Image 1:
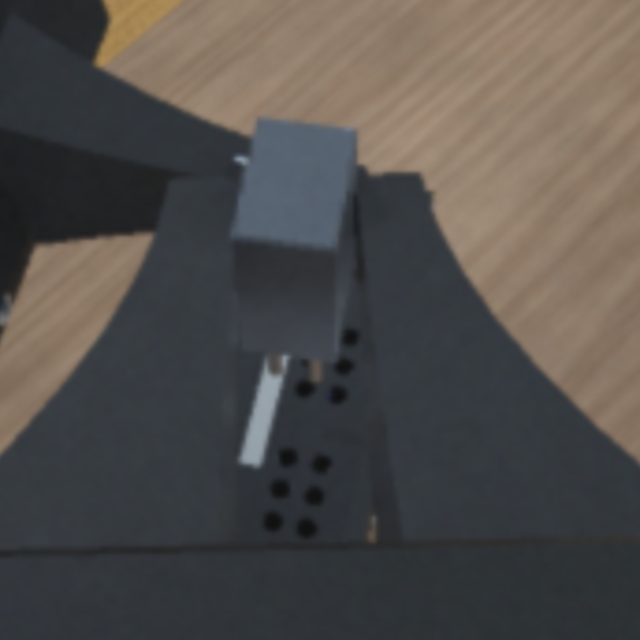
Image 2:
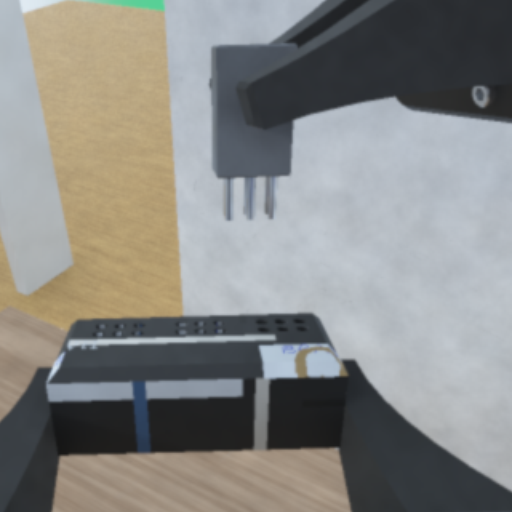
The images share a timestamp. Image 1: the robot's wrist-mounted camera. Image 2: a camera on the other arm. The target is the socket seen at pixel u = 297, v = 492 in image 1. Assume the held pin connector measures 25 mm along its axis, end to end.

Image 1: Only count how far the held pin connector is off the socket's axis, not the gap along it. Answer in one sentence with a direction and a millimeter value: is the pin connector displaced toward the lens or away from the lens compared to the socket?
It is displaced 6.5 mm away from the lens.
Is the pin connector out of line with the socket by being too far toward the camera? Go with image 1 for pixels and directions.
No
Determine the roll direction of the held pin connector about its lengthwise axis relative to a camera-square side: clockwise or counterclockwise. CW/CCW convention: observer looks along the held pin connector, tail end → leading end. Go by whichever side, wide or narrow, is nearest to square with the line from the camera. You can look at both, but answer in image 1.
clockwise
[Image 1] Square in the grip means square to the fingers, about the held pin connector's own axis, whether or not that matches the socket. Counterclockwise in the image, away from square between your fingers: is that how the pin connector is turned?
No
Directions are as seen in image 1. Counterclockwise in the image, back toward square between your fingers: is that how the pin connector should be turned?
Yes
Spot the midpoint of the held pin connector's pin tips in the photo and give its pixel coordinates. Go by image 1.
(301, 338)
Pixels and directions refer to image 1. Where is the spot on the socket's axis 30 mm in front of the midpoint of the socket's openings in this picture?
(292, 350)
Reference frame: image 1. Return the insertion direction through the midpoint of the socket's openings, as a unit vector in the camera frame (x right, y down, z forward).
[0.03, 0.54, 0.84]
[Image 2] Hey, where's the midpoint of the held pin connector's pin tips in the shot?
(249, 216)
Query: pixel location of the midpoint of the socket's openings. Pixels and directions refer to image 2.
(281, 324)
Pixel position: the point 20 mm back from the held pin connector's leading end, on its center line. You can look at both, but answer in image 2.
(252, 81)
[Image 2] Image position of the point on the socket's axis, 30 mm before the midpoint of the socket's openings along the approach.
(290, 150)
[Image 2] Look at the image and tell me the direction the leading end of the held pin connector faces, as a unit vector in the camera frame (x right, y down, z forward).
[0.02, 0.86, 0.50]
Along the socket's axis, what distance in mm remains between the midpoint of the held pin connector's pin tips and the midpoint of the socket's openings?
20.0 mm
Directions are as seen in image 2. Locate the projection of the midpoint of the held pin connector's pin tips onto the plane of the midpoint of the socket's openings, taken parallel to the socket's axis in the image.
(246, 327)
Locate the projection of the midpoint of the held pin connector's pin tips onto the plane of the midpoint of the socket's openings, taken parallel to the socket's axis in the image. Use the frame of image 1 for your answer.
(303, 432)
